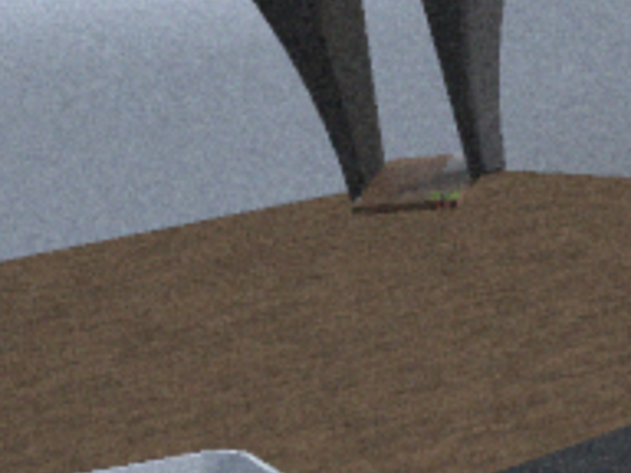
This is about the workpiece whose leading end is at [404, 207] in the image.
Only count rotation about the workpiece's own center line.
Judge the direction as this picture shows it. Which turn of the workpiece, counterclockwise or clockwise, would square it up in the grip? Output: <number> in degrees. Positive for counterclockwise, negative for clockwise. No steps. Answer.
8

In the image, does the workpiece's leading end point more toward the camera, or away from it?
toward
